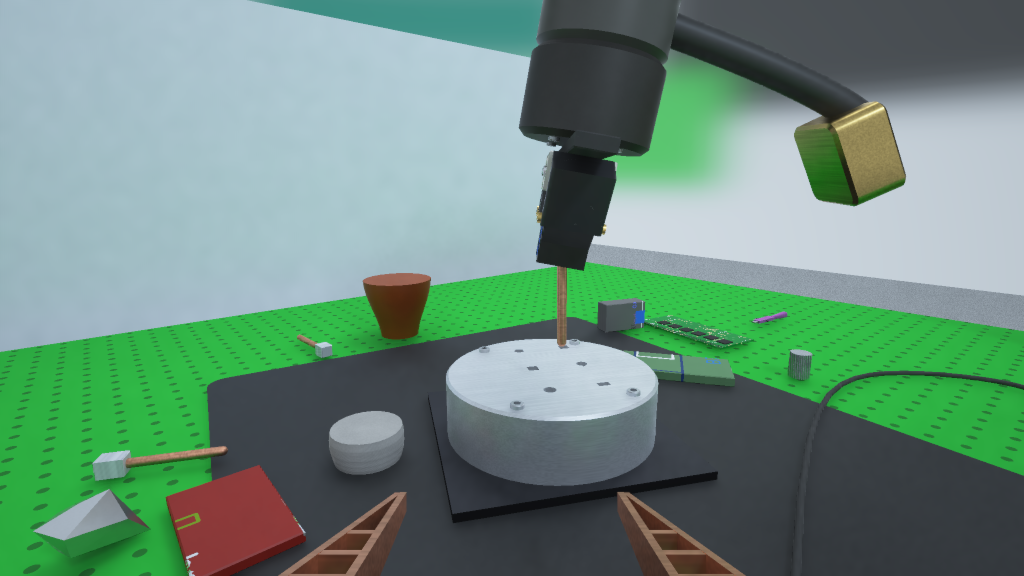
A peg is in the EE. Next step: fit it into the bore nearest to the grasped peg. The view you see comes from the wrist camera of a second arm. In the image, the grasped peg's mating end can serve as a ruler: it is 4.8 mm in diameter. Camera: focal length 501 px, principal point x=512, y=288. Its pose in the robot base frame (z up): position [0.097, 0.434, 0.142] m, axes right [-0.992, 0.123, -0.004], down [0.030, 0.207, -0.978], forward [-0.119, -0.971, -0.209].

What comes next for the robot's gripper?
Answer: Tilt the peg's top 6.6° towards the camera, pivoting on its tip. Shift the peg 5.5 mm left. Then push it straight in.

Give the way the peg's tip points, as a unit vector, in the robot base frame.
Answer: [0.01, 0.11, -0.99]

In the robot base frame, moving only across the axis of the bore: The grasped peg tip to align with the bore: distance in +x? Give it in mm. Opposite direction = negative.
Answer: 5.4

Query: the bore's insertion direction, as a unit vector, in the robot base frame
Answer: [0.00, 0.00, -1.00]

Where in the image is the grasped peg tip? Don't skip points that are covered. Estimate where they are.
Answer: x=561, y=346

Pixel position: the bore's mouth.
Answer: x=549, y=389

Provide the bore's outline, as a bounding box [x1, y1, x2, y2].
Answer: [543, 387, 556, 392]

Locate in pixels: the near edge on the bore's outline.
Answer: x=549, y=392

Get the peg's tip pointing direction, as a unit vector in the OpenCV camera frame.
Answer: [0.00, 1.00, 0.09]

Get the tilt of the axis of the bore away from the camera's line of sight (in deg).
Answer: 66.5

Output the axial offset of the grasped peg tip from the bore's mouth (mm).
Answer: 23.2

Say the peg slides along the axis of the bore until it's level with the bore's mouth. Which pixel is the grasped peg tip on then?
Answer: x=560, y=390
